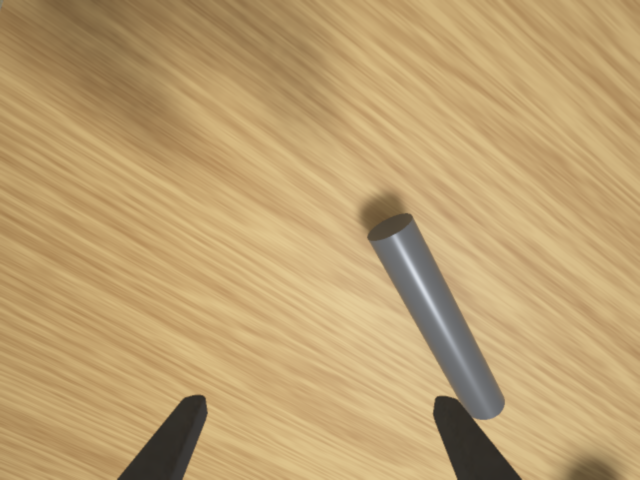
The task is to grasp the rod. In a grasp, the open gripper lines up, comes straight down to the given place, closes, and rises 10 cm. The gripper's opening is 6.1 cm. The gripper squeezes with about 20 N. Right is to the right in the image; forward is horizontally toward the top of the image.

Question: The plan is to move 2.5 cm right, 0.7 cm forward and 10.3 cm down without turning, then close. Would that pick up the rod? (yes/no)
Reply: no

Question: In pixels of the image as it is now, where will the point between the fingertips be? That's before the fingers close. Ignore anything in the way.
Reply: (365, 246)
